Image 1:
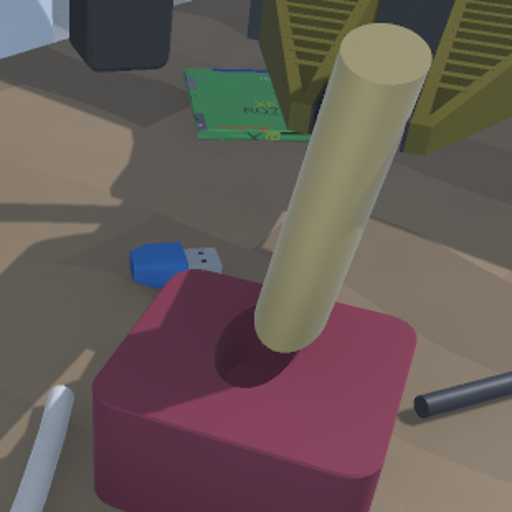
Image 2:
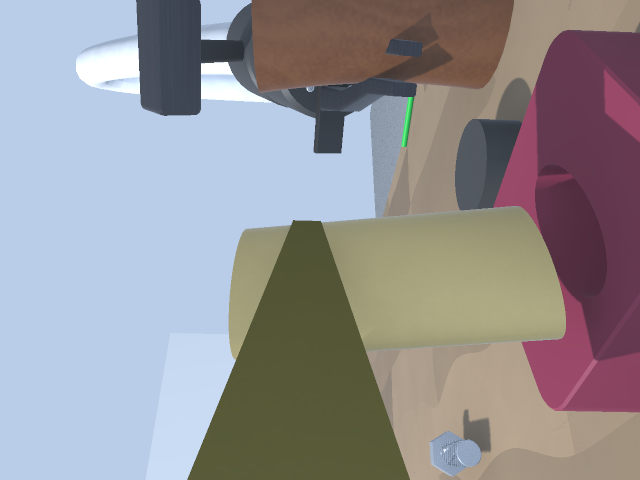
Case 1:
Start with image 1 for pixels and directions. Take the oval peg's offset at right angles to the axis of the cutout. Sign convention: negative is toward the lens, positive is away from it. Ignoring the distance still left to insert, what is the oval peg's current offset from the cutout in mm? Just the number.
5.6
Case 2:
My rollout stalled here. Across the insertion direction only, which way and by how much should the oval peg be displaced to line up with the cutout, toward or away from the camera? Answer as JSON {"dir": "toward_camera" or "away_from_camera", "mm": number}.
{"dir": "toward_camera", "mm": 5.6}
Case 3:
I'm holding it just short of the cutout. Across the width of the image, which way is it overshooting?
To the right.
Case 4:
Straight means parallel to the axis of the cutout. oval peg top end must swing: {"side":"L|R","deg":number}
{"side":"L","deg":8}
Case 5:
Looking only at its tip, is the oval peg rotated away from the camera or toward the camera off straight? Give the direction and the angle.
Away from the camera, 2°
